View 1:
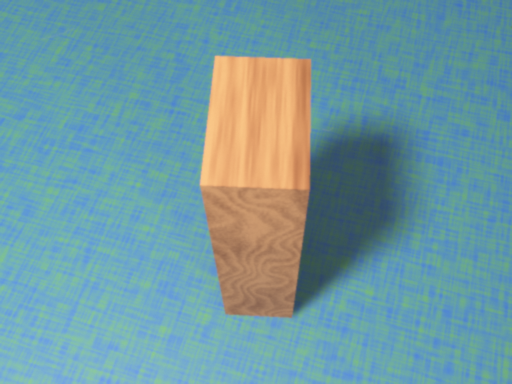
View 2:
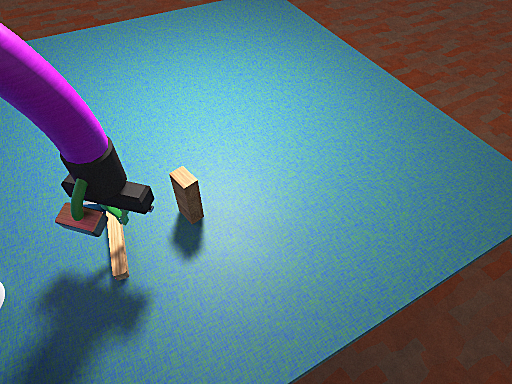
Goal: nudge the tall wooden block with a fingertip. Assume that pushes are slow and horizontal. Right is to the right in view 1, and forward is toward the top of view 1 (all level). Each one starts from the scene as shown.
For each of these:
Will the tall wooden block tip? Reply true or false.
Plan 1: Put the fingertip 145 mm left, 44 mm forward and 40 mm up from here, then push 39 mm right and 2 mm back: true
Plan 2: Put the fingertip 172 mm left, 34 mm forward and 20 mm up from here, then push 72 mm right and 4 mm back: true
